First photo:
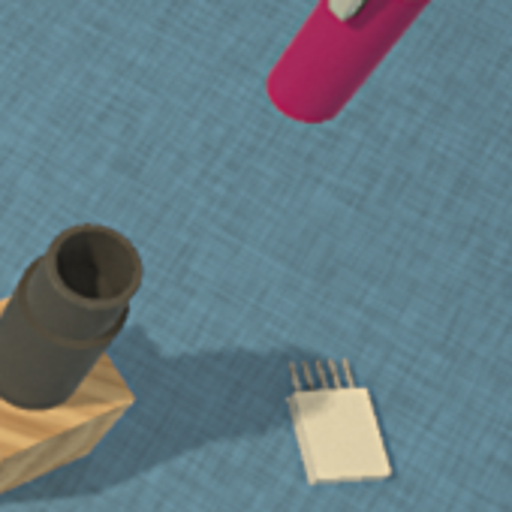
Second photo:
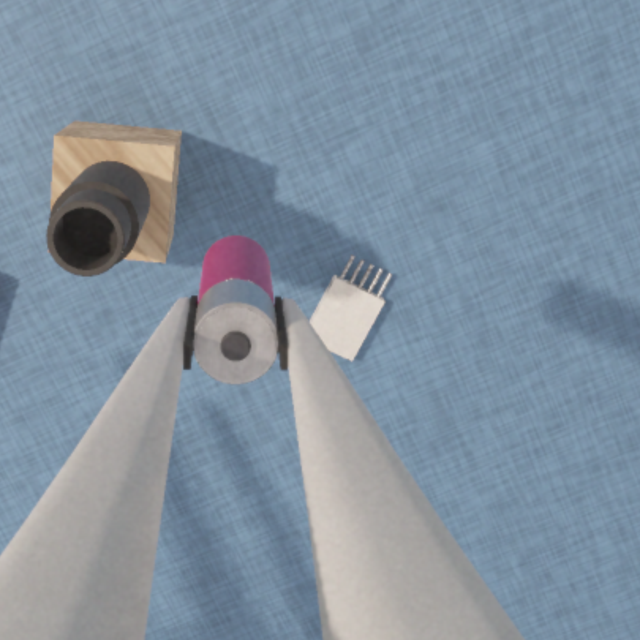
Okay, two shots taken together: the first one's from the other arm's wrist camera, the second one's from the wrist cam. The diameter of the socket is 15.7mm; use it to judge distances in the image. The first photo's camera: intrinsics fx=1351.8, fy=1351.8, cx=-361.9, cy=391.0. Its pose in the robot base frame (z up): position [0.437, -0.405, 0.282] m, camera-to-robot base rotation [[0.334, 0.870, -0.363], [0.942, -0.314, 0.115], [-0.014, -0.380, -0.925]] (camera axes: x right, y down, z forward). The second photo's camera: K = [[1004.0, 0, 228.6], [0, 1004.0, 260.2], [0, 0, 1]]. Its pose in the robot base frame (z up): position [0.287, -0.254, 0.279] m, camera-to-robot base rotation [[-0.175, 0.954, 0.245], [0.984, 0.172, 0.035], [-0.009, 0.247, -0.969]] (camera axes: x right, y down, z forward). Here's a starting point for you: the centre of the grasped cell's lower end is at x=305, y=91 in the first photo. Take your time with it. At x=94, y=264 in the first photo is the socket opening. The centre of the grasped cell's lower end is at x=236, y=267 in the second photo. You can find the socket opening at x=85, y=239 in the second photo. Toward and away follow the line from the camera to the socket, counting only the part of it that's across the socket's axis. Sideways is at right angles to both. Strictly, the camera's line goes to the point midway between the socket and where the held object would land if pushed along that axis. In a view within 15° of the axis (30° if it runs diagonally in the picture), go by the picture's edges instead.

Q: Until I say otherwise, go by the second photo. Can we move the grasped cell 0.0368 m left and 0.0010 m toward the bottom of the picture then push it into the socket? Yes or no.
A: Yes. It's already straight, so go ahead.
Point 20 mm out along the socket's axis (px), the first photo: x=127, y=214
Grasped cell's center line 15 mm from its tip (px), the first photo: x=343, y=40
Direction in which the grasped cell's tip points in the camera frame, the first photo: [0.01, 0.38, 0.92]
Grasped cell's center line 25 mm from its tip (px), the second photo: x=236, y=301
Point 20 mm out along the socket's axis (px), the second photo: x=72, y=259
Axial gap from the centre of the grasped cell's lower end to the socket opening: 0.0311 m
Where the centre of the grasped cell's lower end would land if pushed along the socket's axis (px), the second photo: x=236, y=235
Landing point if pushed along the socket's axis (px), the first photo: x=237, y=180
